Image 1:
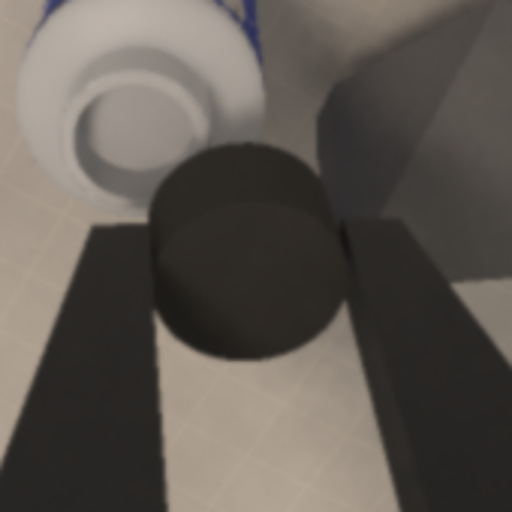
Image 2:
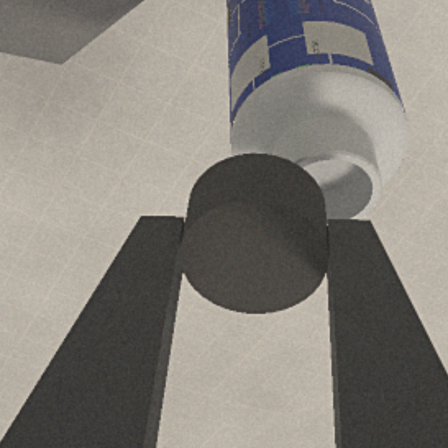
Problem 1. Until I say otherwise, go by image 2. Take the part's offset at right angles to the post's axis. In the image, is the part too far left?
Yes
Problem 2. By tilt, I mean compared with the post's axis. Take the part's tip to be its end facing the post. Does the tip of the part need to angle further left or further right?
Further left
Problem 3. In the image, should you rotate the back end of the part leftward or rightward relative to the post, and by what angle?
Rightward, 4°
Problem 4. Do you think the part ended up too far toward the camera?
Yes
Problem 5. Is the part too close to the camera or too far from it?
Too close
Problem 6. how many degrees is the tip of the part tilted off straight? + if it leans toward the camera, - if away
-8°
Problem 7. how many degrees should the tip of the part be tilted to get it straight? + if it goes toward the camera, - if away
+8°
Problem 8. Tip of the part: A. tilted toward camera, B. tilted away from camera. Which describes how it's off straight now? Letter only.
B
